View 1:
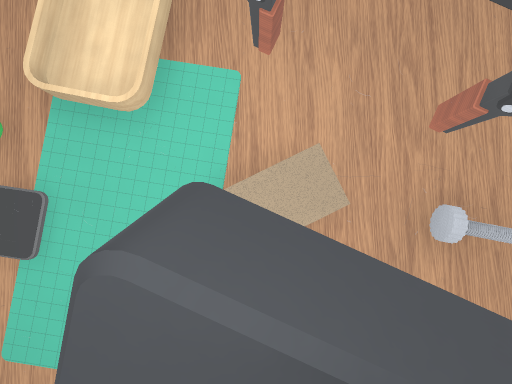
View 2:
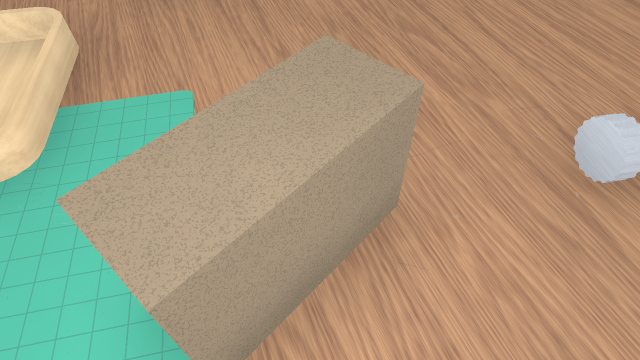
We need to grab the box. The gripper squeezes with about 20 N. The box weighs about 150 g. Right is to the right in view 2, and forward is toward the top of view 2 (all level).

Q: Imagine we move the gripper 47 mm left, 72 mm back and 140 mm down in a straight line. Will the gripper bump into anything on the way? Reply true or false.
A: true
